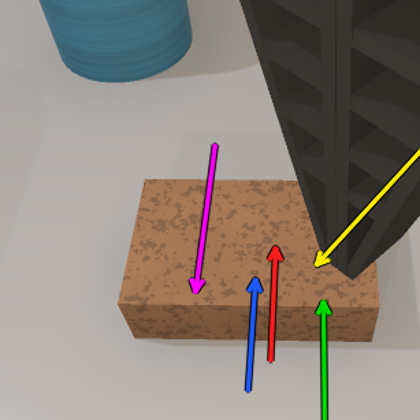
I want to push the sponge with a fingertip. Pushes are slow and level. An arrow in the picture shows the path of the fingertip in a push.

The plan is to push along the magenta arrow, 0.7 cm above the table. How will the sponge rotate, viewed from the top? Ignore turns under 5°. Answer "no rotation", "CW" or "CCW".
CCW
